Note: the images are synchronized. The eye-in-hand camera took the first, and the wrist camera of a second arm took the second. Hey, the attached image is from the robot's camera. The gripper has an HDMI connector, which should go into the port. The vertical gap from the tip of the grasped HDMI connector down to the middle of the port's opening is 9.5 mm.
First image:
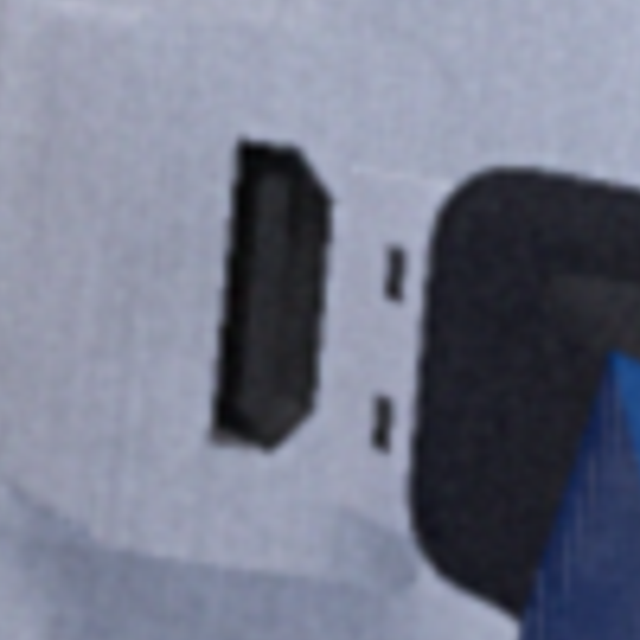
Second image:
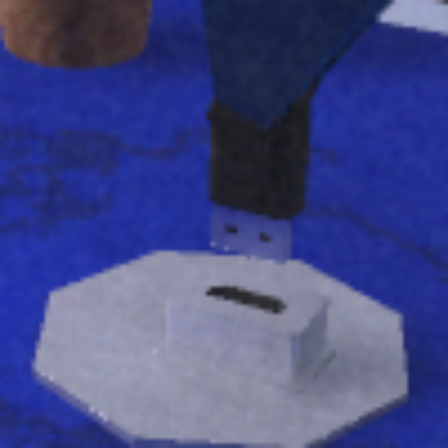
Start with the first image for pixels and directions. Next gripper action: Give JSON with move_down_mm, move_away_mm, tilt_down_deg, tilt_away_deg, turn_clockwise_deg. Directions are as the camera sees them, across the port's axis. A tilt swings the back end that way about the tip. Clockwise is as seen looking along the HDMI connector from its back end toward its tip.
{"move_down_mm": 0.0, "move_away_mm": 0.0, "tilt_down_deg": 0, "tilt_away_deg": 0, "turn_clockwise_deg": 0}
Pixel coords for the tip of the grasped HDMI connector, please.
[386, 336]
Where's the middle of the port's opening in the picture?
[273, 297]
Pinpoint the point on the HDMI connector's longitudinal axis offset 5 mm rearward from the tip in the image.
[453, 360]
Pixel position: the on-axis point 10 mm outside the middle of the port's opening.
[393, 338]
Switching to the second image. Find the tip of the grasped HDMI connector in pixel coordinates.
[252, 250]
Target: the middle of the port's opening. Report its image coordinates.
[248, 298]
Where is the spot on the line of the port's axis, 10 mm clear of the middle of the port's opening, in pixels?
[252, 247]
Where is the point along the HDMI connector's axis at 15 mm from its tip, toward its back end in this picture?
[257, 172]
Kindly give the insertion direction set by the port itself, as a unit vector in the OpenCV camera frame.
[-0.01, 0.91, 0.42]
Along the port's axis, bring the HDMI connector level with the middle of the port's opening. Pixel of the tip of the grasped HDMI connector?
[248, 298]
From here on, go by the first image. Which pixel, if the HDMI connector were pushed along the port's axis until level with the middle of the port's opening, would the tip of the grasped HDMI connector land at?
[273, 297]
